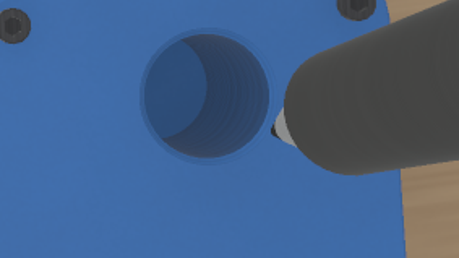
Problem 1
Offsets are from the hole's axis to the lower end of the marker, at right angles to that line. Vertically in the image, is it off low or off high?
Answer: Low
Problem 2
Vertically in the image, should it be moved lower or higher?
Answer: Higher
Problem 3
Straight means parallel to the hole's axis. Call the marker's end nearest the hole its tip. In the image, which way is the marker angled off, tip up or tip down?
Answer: Tip down
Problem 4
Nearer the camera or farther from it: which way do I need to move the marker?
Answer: Nearer the camera.
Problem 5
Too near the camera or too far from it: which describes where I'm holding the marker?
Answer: Too far from it.
